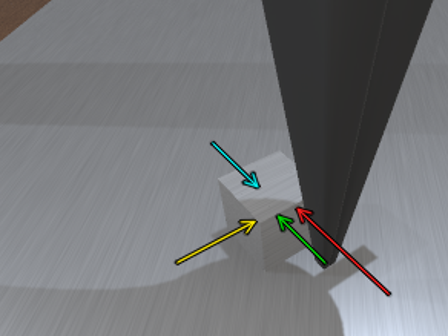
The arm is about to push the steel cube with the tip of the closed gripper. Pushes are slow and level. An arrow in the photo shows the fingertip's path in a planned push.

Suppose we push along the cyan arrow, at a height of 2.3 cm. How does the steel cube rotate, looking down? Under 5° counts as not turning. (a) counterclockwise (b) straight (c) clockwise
b
